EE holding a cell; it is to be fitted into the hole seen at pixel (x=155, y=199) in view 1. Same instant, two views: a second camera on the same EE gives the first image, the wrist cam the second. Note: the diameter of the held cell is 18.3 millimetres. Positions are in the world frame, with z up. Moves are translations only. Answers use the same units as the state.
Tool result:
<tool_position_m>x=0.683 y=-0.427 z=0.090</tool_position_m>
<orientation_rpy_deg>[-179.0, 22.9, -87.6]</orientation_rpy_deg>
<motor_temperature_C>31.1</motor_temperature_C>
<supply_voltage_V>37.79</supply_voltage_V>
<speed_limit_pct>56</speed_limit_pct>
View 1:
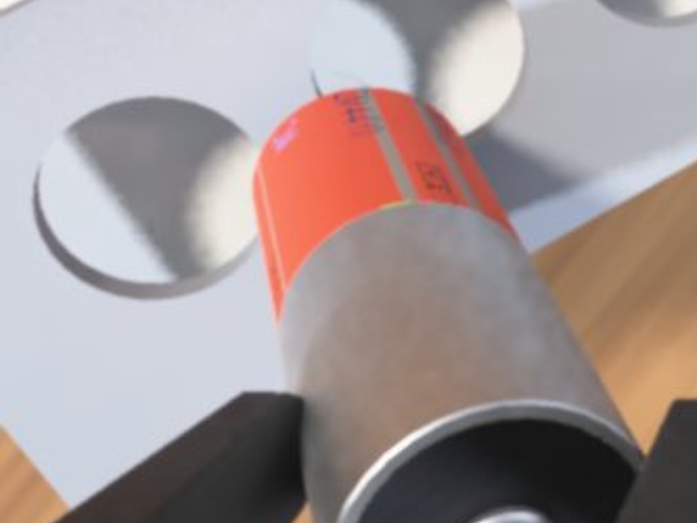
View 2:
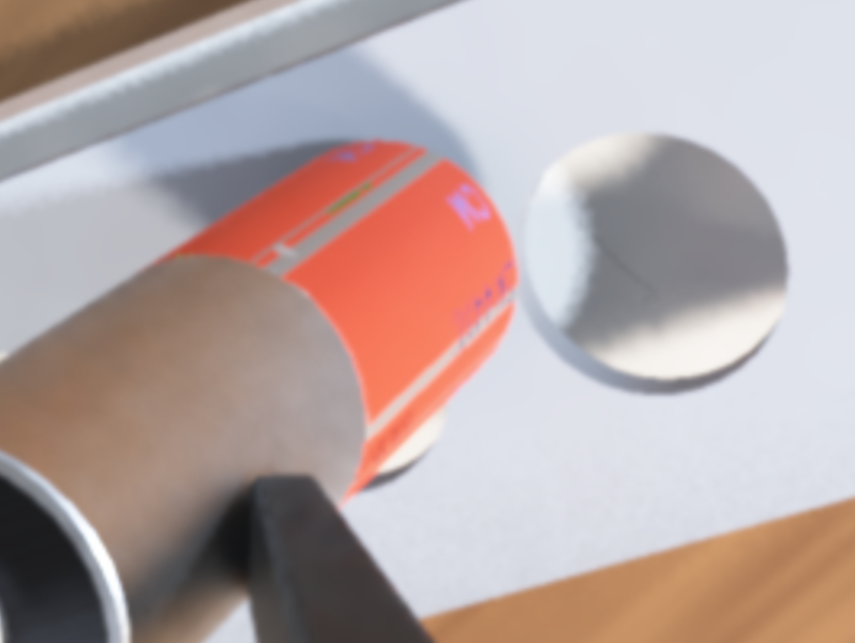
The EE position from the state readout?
x=0.683 y=-0.427 z=0.090
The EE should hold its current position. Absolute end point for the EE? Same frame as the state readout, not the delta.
x=0.683 y=-0.427 z=0.090
